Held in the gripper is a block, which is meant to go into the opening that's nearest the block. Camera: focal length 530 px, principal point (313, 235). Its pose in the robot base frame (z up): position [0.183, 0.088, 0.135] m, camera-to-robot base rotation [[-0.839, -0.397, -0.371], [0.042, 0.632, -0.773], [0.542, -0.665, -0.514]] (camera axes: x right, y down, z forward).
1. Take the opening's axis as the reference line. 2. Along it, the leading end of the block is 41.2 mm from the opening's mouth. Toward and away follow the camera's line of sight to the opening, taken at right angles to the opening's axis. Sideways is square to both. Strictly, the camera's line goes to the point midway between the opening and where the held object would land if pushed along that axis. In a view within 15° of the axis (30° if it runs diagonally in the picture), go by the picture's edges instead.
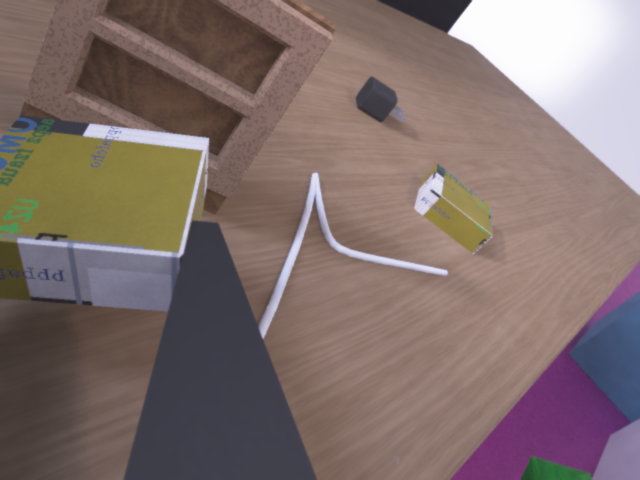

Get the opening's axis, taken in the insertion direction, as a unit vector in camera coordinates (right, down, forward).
[-0.04, -0.63, 0.77]
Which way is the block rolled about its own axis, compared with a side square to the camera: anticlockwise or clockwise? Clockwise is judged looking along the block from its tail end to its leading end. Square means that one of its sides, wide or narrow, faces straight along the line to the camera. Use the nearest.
anticlockwise
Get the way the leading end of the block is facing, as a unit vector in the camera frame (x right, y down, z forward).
[-0.04, -0.63, 0.77]
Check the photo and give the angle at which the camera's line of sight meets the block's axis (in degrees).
35°
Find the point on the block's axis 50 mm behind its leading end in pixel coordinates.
(70, 259)
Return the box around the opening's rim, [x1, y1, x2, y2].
[71, 38, 243, 164]
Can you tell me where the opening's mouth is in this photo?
(159, 106)
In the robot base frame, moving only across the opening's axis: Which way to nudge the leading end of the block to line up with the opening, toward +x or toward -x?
-x
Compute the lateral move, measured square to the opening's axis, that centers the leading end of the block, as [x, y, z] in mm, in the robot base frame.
[-5.6, 0.0, -0.7]
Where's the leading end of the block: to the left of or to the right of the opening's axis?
left
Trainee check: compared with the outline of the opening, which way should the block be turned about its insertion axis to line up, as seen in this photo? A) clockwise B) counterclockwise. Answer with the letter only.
A
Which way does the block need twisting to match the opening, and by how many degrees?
Clockwise, 24°
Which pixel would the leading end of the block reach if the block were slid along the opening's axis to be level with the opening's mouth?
(146, 98)
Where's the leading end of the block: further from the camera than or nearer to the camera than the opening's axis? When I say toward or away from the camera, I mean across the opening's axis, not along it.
nearer
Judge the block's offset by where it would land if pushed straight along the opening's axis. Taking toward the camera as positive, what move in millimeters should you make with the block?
-0.9 mm
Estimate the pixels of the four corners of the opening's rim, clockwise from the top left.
(92, 38), (243, 119), (215, 164), (71, 93)
